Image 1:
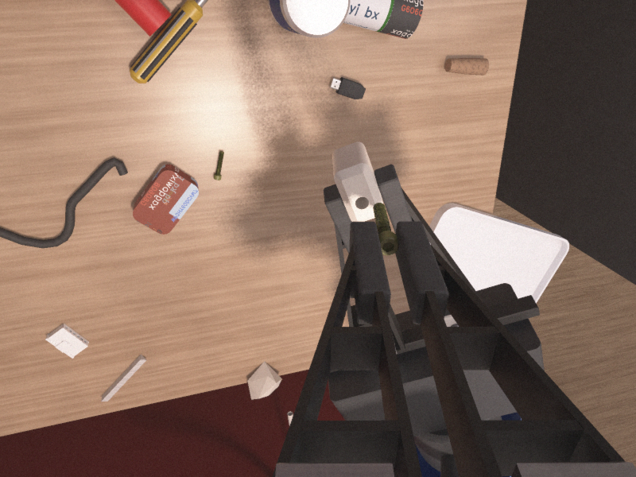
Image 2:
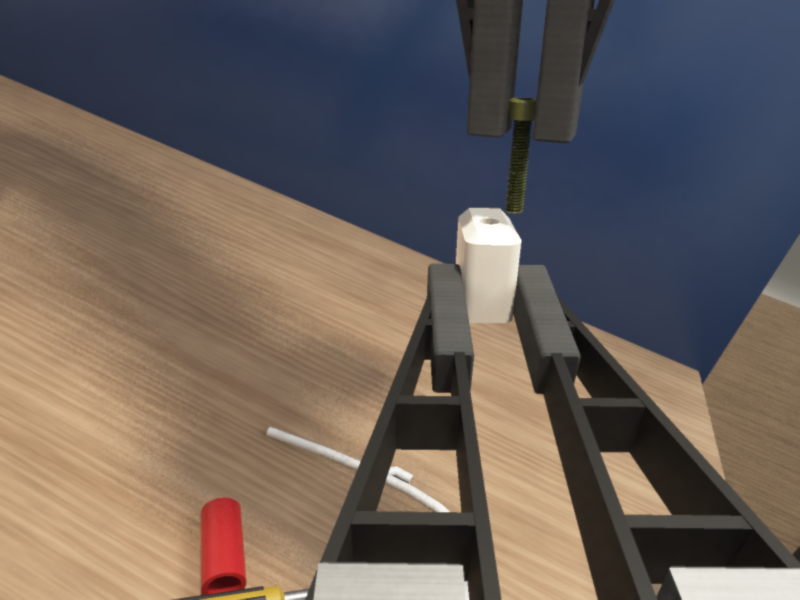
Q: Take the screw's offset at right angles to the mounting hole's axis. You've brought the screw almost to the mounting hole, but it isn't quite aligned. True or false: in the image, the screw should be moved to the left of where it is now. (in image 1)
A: True
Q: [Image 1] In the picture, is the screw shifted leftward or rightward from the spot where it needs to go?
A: It's shifted rightward.
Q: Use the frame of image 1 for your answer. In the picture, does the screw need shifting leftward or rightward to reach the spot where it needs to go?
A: It needs shifting leftward.
